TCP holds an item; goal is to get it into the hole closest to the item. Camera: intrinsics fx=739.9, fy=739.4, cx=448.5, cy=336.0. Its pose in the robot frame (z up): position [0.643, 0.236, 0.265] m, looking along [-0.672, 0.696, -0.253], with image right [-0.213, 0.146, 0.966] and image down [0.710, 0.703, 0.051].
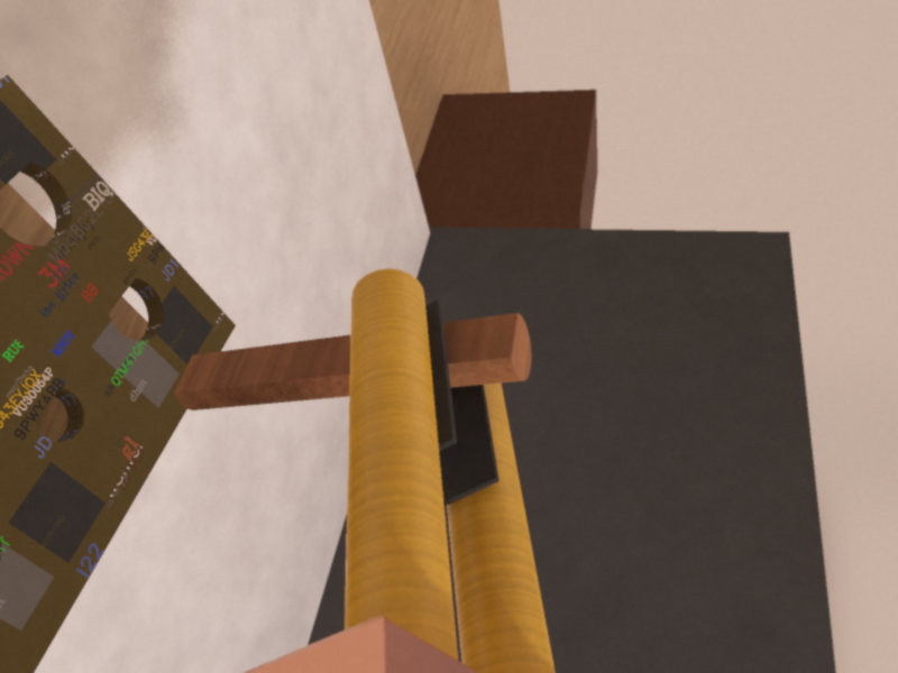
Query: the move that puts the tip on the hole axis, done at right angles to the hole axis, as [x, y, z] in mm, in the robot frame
[1.3, -0.4, -0.1]
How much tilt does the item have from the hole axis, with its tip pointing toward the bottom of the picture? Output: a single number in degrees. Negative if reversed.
-5
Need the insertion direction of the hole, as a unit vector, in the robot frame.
[0.00, 0.33, -0.94]
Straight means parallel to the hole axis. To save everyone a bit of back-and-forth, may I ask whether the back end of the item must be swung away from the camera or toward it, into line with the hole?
Toward
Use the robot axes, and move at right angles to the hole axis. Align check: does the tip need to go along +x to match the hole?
yes
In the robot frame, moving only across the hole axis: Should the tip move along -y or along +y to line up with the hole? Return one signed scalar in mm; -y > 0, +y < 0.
0.4
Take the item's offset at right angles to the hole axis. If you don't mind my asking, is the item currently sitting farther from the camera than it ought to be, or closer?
farther
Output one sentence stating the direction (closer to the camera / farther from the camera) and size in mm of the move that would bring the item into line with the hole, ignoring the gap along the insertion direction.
Move it 1.2 mm closer to the camera.
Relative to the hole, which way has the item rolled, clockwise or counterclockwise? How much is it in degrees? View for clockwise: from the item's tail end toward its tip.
counterclockwise, 6°
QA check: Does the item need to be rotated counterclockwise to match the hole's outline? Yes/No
No
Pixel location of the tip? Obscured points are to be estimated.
[193, 382]
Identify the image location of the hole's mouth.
[59, 415]
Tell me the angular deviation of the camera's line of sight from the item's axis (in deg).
47°
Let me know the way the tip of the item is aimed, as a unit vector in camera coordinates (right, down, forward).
[-0.91, 0.11, 0.40]
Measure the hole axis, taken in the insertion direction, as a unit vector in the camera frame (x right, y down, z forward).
[-0.86, 0.19, 0.47]
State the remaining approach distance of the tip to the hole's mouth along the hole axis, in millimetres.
43.5 mm
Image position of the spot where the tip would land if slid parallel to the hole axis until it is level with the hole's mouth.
[64, 411]
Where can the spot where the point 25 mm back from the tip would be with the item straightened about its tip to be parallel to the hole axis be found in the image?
[284, 361]
